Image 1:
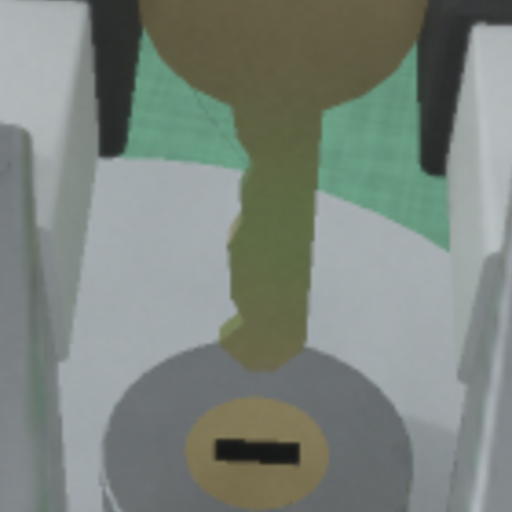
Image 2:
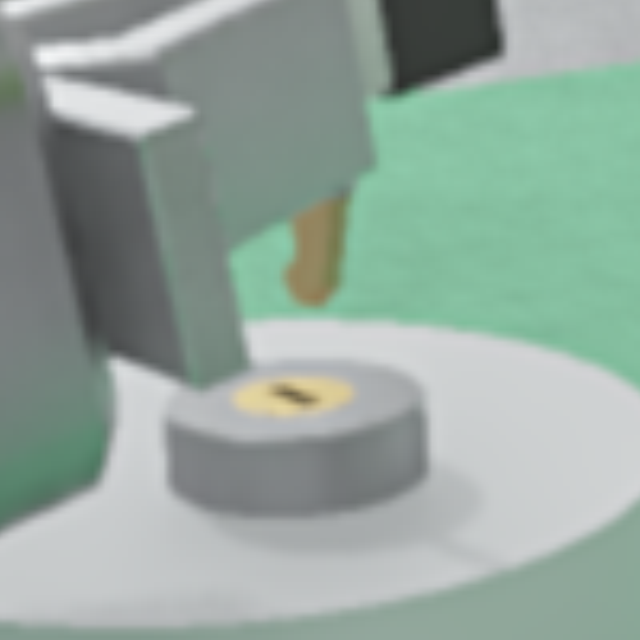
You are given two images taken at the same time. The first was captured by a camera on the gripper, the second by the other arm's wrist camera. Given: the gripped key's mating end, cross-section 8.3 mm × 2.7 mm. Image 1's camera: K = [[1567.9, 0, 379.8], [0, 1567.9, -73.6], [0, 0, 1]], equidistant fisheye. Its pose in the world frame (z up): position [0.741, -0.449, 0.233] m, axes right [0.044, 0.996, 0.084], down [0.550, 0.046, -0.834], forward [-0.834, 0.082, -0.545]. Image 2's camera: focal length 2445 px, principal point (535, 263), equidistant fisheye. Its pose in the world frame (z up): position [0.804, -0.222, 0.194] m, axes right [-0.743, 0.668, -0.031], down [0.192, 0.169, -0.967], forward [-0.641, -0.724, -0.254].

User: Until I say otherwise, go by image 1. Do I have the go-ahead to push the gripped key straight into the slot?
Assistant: Not yet. Swing the gripped key's top 11° to the near side, pivoting on its tip. Move the gripped key 2.9 mm to the near side. Then guide it straight in.
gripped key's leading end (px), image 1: (260, 362)
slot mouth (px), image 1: (257, 452)
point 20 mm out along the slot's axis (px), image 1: (263, 319)
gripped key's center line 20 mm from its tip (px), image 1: (270, 187)
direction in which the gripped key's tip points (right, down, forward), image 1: [-0.08, 0.93, 0.37]
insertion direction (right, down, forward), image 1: [-0.08, 0.83, 0.55]
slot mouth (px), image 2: (293, 395)
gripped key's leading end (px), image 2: (308, 305)
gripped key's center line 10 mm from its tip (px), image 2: (317, 221)
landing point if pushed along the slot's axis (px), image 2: (313, 390)
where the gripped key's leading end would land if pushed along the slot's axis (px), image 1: (257, 429)
